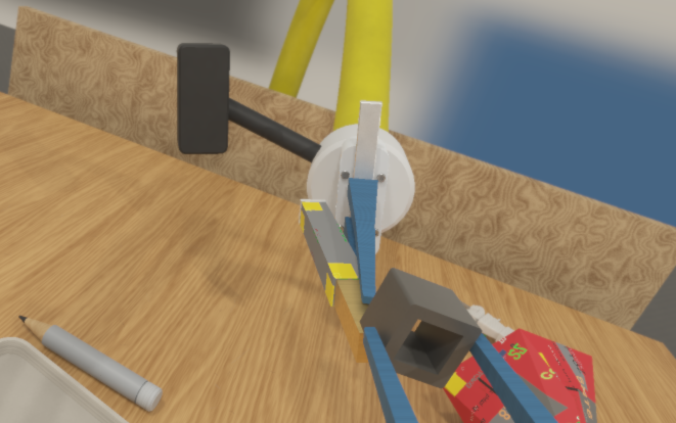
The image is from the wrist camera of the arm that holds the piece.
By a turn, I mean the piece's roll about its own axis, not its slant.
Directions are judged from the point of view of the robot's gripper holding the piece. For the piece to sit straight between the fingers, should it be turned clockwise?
no
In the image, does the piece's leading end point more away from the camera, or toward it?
away
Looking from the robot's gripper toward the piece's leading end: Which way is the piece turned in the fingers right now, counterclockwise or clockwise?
clockwise
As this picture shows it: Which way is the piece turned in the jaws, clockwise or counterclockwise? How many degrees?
clockwise, 23°
